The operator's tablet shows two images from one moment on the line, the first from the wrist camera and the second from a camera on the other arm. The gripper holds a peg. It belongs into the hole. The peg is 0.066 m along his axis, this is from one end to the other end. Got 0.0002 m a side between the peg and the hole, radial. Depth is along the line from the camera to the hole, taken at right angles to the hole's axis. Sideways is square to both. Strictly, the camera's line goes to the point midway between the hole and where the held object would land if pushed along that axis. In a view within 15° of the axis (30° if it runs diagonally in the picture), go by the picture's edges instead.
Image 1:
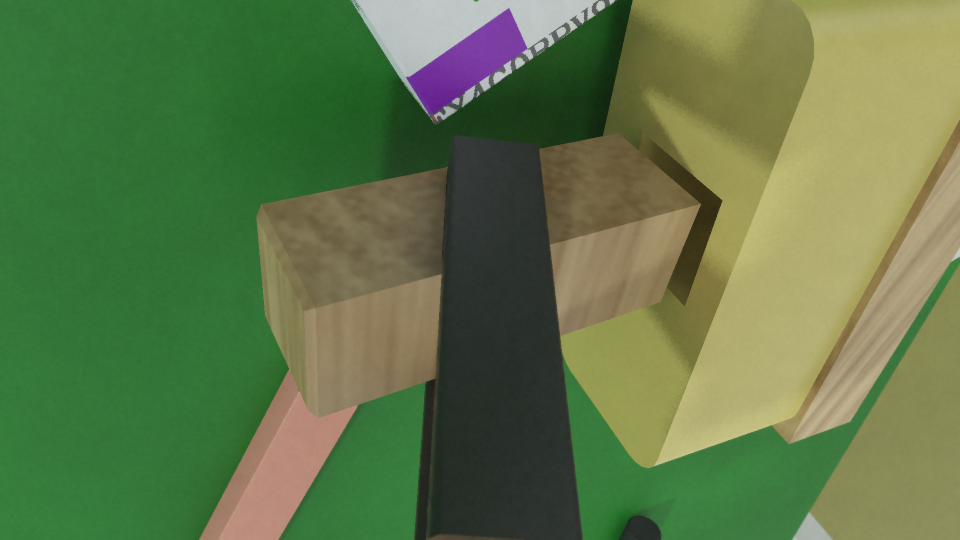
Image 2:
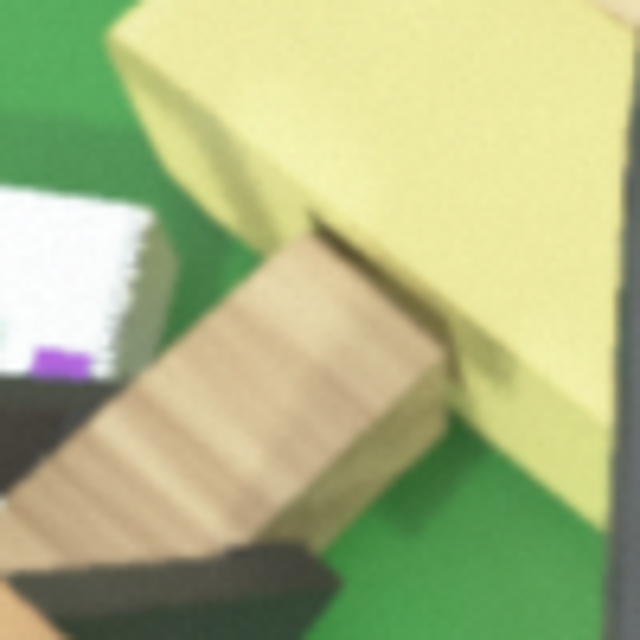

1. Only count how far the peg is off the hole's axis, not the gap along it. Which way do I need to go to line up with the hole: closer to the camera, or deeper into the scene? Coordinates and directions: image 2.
Closer to the camera.
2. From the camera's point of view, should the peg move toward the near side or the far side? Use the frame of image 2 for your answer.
Toward the near side.
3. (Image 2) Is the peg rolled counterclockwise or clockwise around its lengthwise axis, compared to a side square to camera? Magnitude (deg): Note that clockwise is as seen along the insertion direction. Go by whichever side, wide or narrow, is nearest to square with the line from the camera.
19.5 degrees counterclockwise
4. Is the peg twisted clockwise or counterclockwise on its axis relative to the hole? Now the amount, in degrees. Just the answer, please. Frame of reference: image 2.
3.5 degrees clockwise
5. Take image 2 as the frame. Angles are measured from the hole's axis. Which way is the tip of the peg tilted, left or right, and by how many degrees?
Right, 2.8 degrees
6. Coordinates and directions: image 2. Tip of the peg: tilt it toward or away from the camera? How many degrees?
Toward, 4.9°
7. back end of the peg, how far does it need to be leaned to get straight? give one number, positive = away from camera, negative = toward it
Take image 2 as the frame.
+4.9°
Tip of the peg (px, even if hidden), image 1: (644, 216)
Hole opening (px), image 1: (663, 219)
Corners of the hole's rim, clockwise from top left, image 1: (643, 133), (722, 200), (684, 306), (617, 234)
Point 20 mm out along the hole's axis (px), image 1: (566, 238)
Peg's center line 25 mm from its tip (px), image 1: (528, 247)
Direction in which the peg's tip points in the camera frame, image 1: [0.87, -0.24, 0.44]
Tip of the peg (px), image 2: (383, 327)
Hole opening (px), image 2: (388, 301)
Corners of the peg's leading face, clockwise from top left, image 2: (317, 235), (444, 344), (444, 414), (326, 312)
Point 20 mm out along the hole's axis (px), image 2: (271, 422)
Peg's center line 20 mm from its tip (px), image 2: (262, 439)
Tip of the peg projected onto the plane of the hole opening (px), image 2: (395, 314)
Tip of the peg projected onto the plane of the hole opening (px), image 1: (654, 214)
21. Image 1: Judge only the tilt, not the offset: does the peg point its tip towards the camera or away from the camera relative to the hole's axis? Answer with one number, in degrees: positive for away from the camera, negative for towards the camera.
+4.7
